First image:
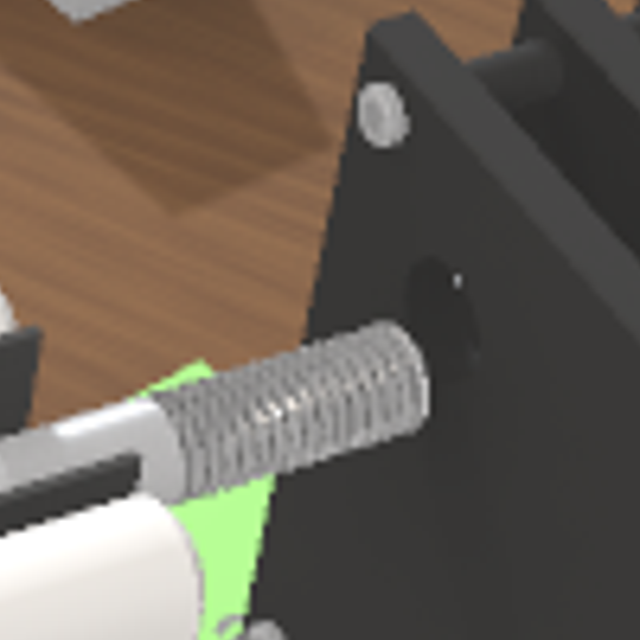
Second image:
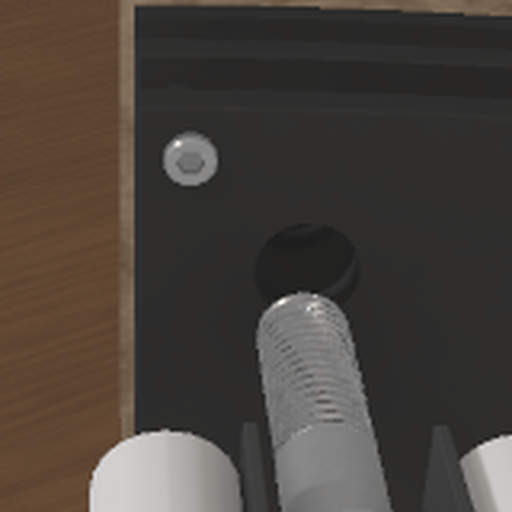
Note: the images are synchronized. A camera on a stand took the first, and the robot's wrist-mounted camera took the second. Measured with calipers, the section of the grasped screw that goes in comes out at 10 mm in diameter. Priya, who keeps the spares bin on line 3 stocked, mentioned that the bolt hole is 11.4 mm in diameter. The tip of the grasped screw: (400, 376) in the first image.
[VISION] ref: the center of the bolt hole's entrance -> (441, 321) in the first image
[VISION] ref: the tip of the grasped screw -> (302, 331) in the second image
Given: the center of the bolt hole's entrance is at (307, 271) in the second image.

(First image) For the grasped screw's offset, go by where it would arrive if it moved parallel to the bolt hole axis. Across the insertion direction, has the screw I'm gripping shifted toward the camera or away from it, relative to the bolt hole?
It has shifted away from the camera.
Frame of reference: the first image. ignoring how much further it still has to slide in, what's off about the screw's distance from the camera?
it's too far
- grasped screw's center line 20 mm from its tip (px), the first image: (201, 437)
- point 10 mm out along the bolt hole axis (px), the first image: (342, 351)
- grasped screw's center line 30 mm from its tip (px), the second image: (333, 499)
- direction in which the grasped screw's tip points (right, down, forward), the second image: [0.00, -0.64, 0.77]
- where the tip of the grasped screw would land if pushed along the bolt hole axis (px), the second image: (299, 318)
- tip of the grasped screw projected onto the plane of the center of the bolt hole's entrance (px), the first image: (427, 367)
